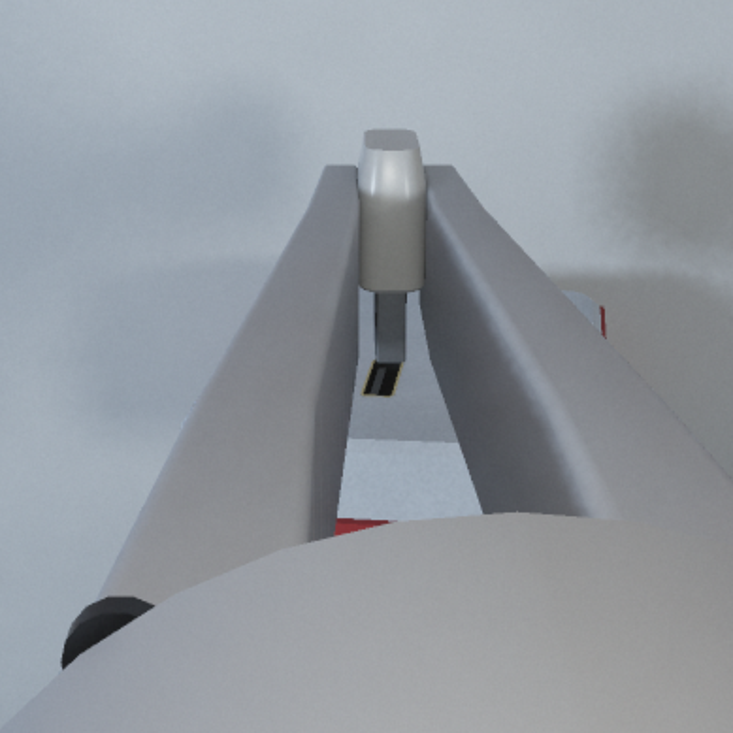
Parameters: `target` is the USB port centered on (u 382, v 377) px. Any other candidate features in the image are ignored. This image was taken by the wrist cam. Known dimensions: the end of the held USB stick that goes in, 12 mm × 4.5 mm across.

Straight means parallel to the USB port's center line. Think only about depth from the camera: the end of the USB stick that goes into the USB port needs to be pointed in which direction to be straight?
Away from the camera
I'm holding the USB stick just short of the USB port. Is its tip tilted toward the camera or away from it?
Toward the camera.
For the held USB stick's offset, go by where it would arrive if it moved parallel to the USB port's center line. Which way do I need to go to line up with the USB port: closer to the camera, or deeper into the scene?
Deeper into the scene.
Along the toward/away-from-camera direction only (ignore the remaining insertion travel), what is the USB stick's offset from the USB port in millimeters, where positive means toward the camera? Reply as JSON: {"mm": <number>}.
{"mm": 14.5}
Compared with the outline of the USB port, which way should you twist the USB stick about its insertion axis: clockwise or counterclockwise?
Twist it clockwise.
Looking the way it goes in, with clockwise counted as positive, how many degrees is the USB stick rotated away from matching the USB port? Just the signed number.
-11
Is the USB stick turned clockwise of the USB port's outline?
No.
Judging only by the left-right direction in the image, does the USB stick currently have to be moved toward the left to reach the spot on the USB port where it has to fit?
Yes
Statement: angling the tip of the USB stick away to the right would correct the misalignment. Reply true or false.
true
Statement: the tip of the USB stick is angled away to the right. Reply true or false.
false
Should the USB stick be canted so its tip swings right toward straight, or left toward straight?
Right
